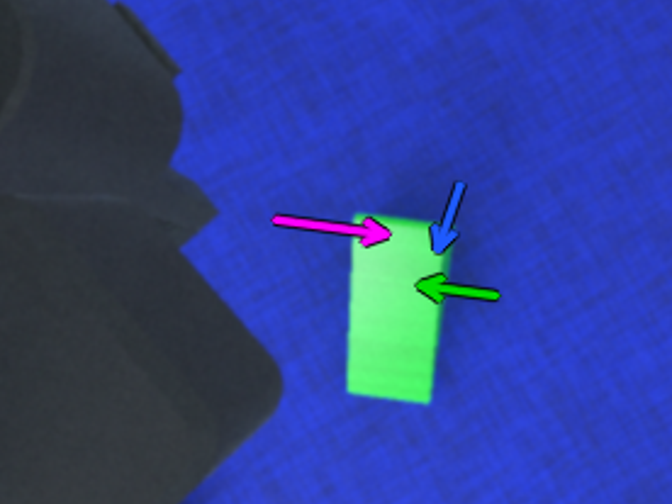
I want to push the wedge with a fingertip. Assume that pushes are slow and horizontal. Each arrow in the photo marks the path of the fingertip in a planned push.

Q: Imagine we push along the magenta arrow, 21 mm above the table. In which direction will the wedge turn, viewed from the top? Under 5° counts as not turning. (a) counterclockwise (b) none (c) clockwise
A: c
